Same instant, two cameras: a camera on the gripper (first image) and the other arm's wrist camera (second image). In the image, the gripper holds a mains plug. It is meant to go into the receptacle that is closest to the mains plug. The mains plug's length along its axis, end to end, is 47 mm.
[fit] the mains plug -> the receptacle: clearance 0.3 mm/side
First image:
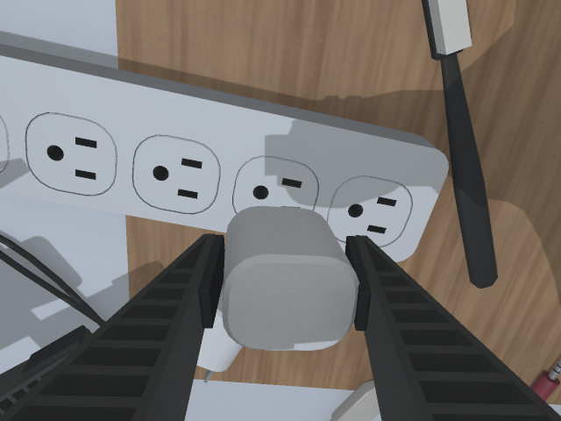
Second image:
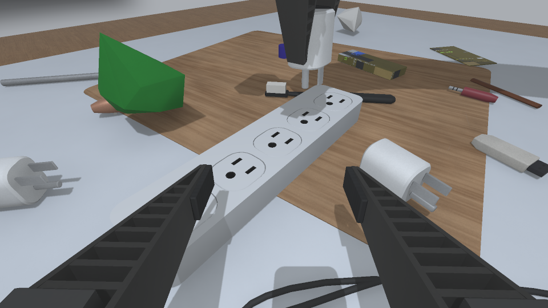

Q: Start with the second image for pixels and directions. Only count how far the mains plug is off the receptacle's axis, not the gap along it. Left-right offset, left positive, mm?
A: 2 mm
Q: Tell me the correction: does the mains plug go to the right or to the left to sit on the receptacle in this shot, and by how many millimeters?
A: To the right, 2 millimeters
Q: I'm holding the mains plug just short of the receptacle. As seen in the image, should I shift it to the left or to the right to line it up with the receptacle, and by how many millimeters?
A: To the right, 2 mm
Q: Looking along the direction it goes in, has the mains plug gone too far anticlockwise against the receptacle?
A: Yes
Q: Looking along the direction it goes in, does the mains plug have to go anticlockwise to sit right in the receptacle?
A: No
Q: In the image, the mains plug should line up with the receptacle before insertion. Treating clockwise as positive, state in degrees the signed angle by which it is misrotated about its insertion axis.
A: -6°
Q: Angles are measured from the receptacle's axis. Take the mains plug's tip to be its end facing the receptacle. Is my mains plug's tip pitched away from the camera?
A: No.
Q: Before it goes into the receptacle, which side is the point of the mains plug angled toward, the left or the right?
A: It's angled toward the right.
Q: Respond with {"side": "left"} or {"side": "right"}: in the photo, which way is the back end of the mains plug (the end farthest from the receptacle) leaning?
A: {"side": "left"}
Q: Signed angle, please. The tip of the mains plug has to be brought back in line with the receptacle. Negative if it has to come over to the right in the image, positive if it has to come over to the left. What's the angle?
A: 3°
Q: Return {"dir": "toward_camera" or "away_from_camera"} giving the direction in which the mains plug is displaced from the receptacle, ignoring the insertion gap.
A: {"dir": "toward_camera"}
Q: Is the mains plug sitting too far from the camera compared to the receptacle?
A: No
